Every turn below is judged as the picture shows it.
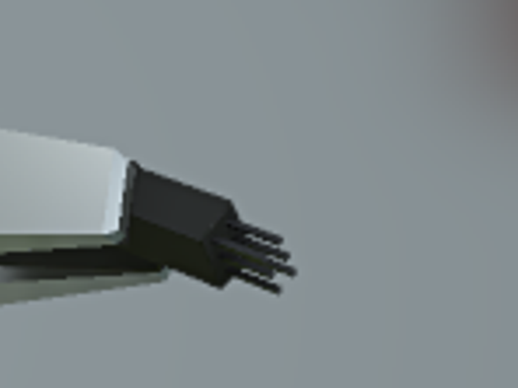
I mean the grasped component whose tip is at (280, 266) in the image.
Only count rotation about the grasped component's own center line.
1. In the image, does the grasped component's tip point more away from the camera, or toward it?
toward

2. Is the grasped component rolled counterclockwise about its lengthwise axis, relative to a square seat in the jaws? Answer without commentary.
no

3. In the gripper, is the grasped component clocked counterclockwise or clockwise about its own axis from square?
clockwise
